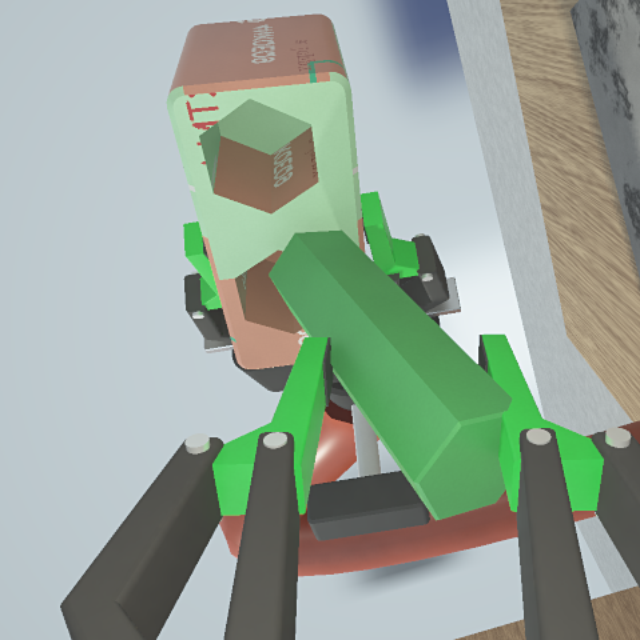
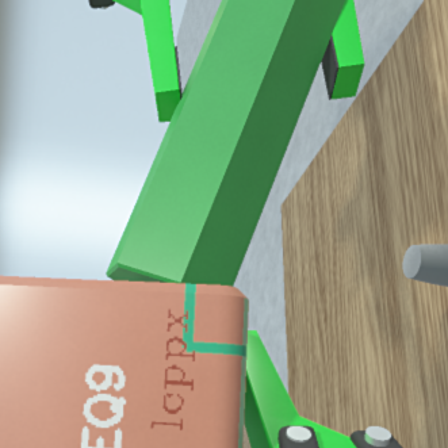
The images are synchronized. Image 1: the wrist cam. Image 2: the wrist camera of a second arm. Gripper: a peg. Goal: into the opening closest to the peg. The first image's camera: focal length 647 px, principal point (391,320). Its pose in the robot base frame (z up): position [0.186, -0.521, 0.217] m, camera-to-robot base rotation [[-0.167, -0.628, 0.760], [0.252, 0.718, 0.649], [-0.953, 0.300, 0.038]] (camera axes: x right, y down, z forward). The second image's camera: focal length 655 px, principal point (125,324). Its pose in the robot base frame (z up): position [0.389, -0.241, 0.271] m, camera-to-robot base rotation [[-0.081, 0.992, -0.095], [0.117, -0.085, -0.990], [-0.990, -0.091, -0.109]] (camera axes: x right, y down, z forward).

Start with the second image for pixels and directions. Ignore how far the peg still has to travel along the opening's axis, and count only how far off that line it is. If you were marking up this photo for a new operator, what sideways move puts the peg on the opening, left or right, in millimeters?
Left, 12.1 mm

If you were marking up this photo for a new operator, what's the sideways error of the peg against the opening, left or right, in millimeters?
Right, 12.1 mm

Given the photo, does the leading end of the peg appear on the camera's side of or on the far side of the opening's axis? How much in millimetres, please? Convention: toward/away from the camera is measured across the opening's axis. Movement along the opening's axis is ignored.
Far side, 11.2 mm

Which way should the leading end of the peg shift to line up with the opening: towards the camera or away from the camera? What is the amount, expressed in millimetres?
Towards, 11.2 mm

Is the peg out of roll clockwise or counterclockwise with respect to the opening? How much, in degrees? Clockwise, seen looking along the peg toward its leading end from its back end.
Counterclockwise, 16.8°

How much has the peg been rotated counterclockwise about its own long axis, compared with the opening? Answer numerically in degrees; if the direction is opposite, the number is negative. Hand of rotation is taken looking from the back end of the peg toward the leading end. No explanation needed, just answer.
16.8

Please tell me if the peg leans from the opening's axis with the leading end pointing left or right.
Left

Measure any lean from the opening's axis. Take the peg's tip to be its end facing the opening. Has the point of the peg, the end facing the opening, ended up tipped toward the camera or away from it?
Toward the camera
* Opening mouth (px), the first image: (286,294)
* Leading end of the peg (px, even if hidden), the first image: (314,269)
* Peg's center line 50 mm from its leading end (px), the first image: (379,346)
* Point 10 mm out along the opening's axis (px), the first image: (287,312)
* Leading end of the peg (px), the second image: (161,294)
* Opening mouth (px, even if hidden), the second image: (110,303)
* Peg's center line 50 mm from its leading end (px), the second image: (232,119)
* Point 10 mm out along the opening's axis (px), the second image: (112,261)
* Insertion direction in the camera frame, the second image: [-0.06, 0.99, -0.09]
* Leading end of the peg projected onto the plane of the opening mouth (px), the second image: (160,312)
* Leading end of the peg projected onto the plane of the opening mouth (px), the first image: (313,261)

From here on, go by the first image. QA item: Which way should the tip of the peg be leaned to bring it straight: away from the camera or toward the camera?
The tip should be leaned 7.2° toward the camera.
